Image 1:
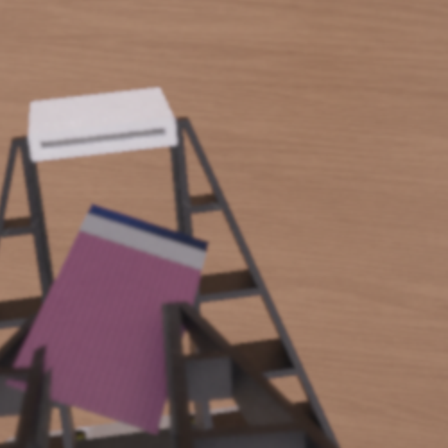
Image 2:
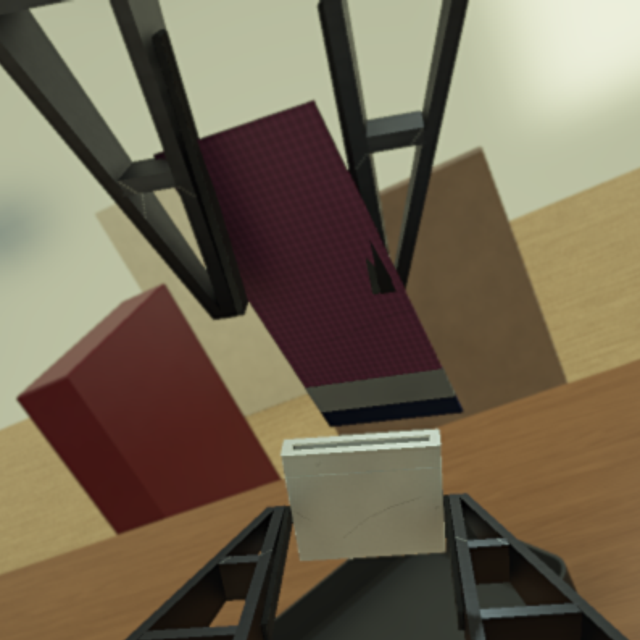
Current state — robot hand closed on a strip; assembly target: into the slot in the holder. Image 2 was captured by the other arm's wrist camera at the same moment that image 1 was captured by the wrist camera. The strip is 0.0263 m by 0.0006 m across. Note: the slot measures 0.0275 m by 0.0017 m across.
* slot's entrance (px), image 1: [103, 139]
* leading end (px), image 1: [150, 223]
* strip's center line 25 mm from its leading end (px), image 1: [123, 296]
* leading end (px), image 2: [394, 419]
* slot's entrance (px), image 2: [360, 442]
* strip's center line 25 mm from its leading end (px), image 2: [330, 308]
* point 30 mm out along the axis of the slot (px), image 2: [344, 301]
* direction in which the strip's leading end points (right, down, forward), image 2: [0.39, 0.65, 0.65]
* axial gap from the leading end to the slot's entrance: 14 mm
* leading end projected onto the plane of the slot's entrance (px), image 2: [399, 483]
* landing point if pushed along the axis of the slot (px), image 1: [143, 200]

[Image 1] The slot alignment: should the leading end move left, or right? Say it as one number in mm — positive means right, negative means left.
-5

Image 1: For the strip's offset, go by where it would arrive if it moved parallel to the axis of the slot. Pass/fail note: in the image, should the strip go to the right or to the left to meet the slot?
To the left

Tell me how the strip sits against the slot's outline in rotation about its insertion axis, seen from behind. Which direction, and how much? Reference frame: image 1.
Clockwise, 19 degrees

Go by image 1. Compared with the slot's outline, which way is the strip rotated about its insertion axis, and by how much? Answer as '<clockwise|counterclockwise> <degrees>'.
clockwise 19

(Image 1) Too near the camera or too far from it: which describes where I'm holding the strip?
Too far from it.

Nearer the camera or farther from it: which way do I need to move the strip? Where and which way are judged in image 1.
Nearer the camera.

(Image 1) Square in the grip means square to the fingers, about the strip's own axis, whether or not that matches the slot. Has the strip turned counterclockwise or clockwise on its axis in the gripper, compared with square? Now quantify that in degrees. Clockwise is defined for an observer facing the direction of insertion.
18° clockwise

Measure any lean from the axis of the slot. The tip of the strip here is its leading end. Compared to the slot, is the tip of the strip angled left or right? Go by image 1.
Right.

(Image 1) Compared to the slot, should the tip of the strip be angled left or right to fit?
Left.

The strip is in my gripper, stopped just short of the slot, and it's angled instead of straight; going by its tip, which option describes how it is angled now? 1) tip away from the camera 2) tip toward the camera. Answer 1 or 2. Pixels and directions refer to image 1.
2

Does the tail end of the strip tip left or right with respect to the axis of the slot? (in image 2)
left

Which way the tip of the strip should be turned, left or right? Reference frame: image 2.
It should be turned to the left.

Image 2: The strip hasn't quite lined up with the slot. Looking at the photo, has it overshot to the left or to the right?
It has overshot to the right.

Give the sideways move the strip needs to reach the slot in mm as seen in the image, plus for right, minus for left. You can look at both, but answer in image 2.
-7 mm

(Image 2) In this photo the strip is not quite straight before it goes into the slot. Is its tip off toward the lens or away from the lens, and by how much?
Away from the lens, 10°

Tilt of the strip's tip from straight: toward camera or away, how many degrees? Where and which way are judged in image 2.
Away, 10°
